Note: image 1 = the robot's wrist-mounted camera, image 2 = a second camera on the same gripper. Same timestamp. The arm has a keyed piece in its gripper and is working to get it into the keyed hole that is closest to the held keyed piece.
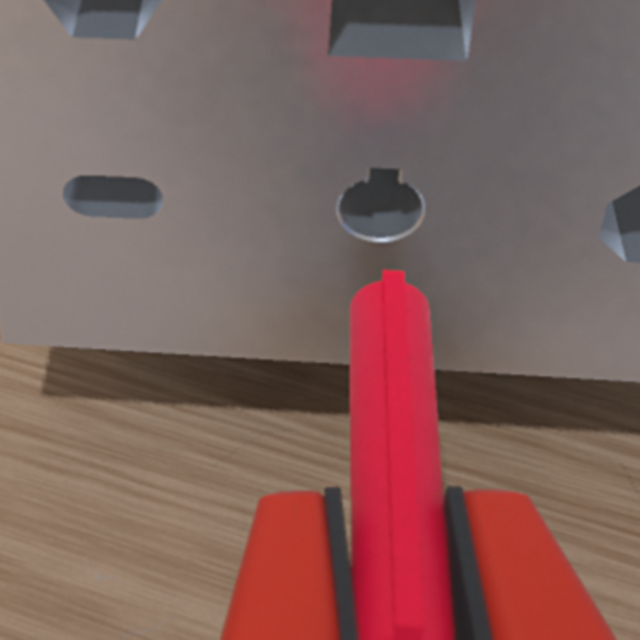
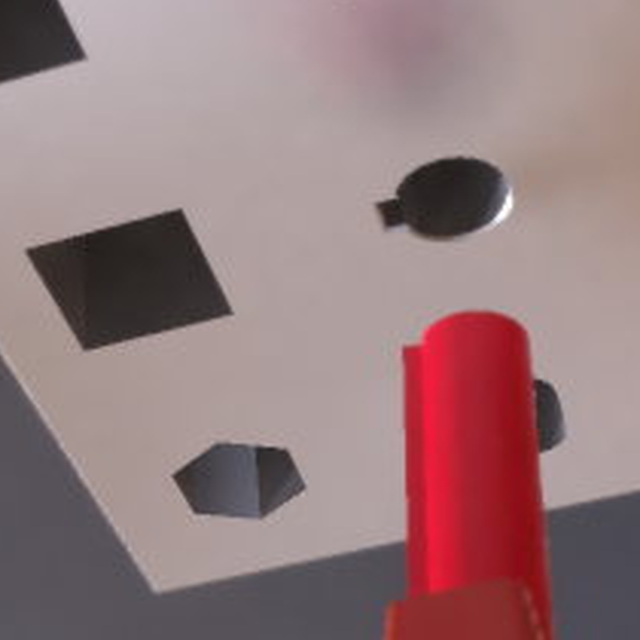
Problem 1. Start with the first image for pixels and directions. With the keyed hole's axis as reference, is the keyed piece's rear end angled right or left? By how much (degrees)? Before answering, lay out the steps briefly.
Tip at (389, 310)
30 mm back along its center line: (399, 565)
If it were straight, that would be at (401, 589)
The difference has a component of 1.3 px left
At about 13.13 px/mm, that's 1.3 / 13.13 = 0.1 mm
Its rear end leans asin(0.1 / 30) = 0° that way
Answer: 0°
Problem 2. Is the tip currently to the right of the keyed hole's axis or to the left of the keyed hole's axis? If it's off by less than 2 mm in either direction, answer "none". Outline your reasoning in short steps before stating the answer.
Tip at (389, 310), keyed hole at (380, 210)
Gap along the axis ≈ 14.4 mm
Pushed straight in, it lands at (384, 208)
Its miss has a component of 4.4 px right
Scale that way ≈ 9.89 px/mm
Offset = 4.4 / 9.89 = 0.4 mm
Answer: none
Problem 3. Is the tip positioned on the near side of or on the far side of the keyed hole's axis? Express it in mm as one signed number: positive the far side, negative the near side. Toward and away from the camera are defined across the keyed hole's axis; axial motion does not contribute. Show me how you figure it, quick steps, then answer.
The first image: tip at (389, 310), keyed hole at (380, 210)
The second image: tip at (475, 344), keyed hole at (452, 200)
Let g be the gap along the axis, d the offset away from the first image's camera, and s the offset to the right in the first image
s ≈ 0.4 mm
In the first image it looks 9.6 mm out along the axis: 0.67 g + 0.74 d = 9.6
In the second image it looks -0.2 mm across the axis (right is positive): 0.98 d - 0.21 s = -0.2
Solving: g = 14.5 mm, d = -0.1 mm
Answer: -0.1
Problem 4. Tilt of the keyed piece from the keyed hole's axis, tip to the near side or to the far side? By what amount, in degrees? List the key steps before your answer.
If it were straight, the keyed piece would be seen about 46° from end-on
It's seen about 41° from end-on
Its rear end leans 46 - 41 = 5° to the near side, so its tip points to the far side
Answer: 5° to the far side
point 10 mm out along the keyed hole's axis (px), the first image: (383, 279)
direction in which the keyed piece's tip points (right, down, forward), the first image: [0.13, -0.55, 0.82]
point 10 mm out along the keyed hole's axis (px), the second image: (470, 300)
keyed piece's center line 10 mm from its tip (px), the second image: (482, 465)
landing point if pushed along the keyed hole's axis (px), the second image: (448, 197)
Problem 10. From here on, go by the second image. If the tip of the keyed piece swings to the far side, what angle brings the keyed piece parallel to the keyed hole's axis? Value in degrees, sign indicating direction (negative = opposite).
1
